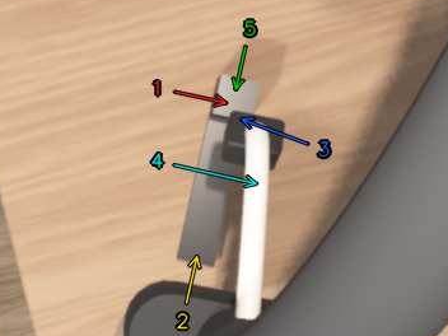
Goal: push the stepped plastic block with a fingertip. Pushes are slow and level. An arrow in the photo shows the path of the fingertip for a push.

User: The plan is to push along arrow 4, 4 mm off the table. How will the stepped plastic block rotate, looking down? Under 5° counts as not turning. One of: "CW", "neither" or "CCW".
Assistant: CCW
